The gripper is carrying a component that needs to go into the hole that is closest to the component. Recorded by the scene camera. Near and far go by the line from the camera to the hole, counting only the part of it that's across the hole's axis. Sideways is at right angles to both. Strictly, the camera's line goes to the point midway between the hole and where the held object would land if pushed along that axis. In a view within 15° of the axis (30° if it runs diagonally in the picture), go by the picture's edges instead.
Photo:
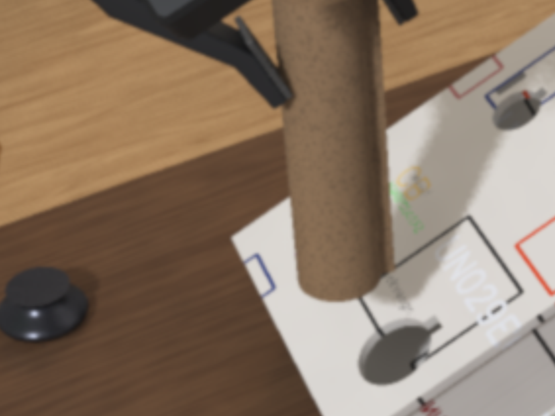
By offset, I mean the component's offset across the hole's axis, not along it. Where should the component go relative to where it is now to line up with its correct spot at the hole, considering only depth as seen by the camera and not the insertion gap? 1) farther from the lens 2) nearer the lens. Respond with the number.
2

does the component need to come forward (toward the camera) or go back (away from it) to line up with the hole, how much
forward, 4.5 mm

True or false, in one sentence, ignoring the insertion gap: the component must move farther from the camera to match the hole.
False, it must not move farther from the camera.

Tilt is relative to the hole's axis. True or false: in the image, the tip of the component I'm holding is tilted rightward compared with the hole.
False

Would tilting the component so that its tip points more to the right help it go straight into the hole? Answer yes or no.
yes
